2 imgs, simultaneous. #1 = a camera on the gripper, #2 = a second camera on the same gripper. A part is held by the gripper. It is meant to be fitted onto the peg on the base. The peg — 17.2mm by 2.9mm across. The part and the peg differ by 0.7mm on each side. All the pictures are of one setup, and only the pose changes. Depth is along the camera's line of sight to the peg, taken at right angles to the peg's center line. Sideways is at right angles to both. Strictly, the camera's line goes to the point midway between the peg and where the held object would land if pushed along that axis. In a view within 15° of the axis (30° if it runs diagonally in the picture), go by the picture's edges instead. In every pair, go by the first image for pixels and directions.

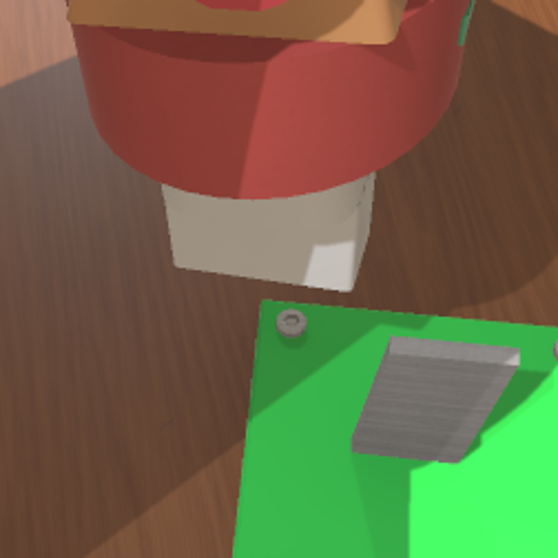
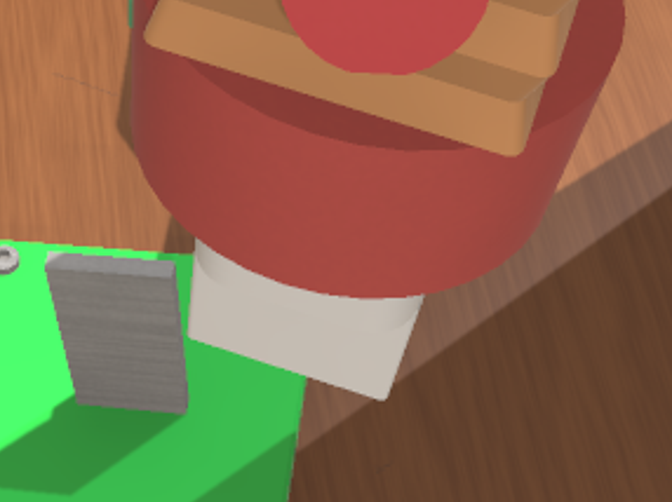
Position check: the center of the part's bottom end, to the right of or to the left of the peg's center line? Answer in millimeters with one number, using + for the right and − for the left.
-28.3
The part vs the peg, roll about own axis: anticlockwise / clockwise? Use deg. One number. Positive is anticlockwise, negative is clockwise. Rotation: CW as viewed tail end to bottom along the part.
-10
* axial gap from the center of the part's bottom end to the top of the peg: 3.3 mm

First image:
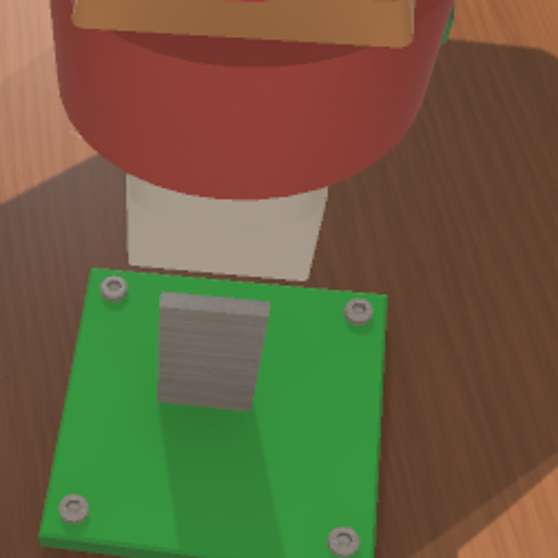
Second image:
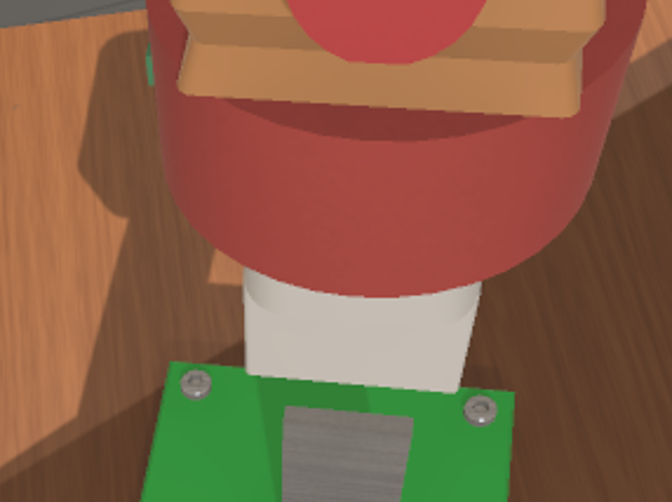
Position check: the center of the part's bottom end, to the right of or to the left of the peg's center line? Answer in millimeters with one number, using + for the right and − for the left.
0.0
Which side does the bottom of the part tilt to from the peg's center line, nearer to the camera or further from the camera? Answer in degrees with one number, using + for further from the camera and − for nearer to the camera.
0
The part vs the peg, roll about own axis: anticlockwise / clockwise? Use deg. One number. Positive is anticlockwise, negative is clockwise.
0
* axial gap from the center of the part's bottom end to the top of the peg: 14.3 mm
